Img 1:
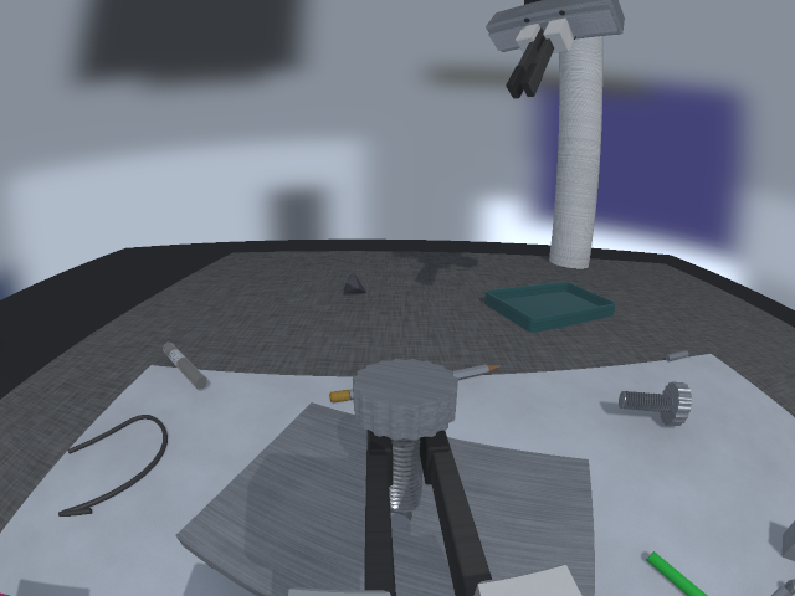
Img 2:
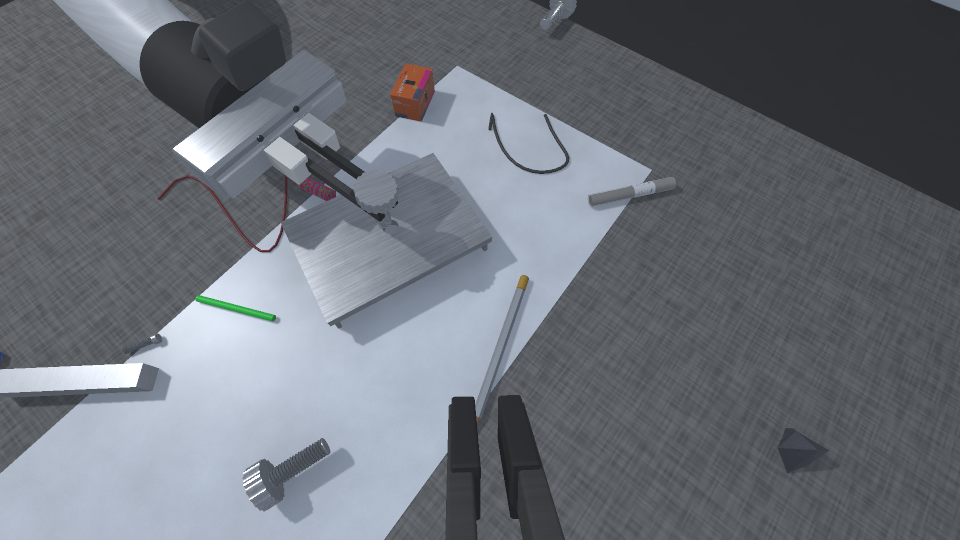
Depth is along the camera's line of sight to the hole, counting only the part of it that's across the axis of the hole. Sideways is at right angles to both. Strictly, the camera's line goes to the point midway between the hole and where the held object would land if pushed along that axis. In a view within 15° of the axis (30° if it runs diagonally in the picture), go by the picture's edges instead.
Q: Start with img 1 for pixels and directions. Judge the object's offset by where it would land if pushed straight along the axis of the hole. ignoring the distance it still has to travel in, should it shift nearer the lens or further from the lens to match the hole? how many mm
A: further from the lens, 1 mm
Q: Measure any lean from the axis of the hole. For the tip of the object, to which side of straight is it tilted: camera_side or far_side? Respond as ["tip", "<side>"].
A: ["tip", "camera_side"]
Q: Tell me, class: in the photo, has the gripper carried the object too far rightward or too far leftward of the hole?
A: It has carried it too far rightward.
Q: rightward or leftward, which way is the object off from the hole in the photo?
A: rightward
